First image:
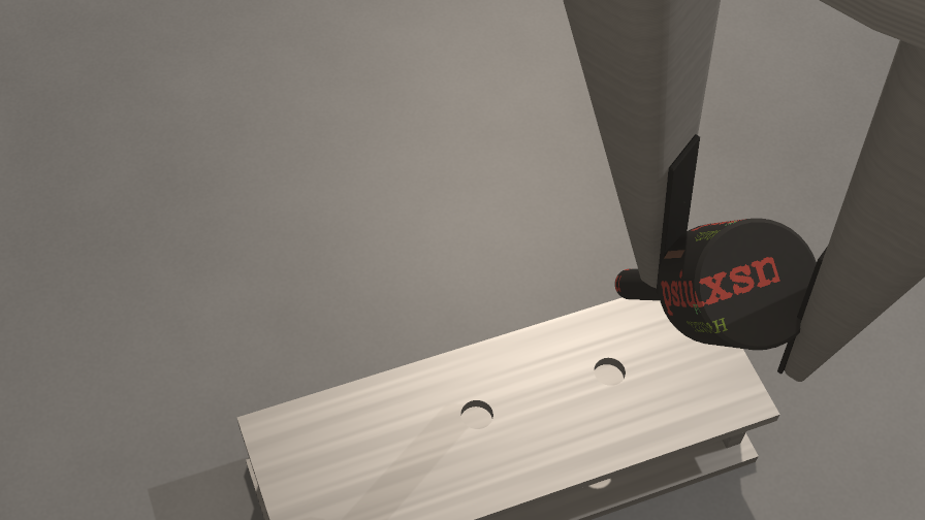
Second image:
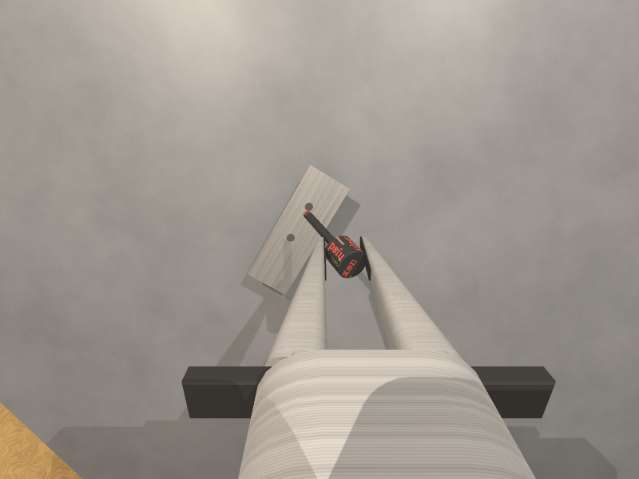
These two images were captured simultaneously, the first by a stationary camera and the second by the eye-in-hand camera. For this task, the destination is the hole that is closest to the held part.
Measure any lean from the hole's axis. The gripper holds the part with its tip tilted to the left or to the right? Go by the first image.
The tip is tilted to the left.
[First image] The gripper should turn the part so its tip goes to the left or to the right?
So the tip goes to the right.
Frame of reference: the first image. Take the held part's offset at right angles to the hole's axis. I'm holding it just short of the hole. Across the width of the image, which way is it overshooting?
To the left.
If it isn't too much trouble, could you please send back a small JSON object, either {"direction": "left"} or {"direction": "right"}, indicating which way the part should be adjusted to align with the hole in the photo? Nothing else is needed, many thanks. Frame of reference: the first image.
{"direction": "right"}
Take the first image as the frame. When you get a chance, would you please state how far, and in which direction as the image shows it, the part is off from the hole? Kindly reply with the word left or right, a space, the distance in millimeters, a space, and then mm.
left 1 mm
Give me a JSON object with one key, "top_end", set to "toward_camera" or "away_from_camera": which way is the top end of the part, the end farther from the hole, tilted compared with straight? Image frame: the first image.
{"top_end": "toward_camera"}
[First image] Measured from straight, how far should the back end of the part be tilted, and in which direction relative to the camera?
30°, away from the camera
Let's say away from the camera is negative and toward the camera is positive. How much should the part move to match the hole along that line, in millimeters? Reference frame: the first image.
-1 mm
